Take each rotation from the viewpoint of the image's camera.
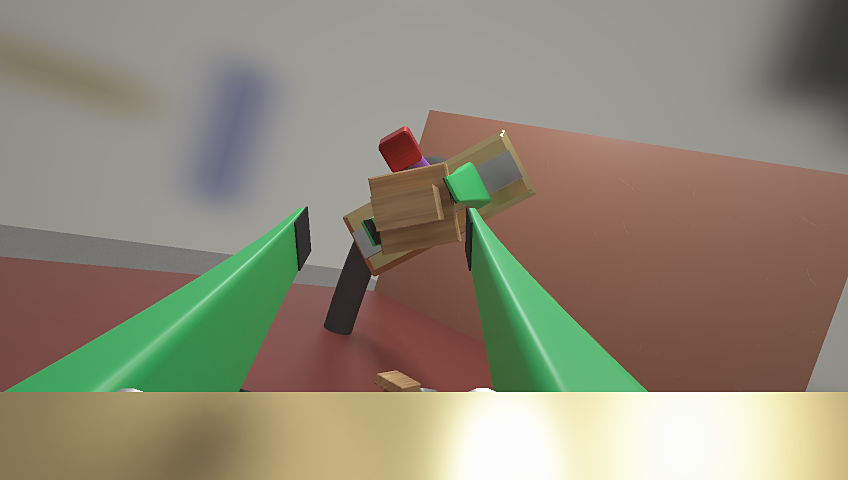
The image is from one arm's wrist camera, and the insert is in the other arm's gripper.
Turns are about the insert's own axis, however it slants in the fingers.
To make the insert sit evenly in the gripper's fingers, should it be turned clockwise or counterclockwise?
counterclockwise
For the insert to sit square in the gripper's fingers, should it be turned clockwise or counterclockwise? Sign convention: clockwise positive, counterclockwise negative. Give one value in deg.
-16.5
